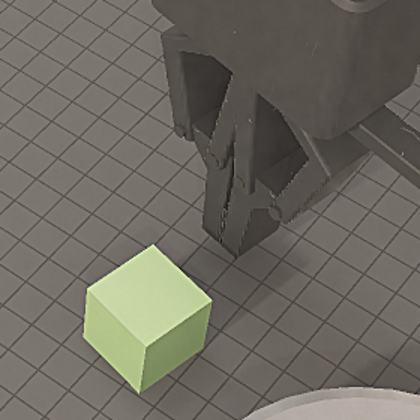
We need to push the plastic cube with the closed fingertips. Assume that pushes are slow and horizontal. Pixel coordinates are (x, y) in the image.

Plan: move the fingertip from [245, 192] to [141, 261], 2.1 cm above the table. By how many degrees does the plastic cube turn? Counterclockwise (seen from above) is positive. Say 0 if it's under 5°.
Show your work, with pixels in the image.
In the image, it goes mostly left.
The center of mass is at [146, 319]. Projected to the push's height, it's at [148, 304].
The push's line passes above the center of mass.
Pushing left, above the center of mass, turns it counterclockwise.
Answer: 21
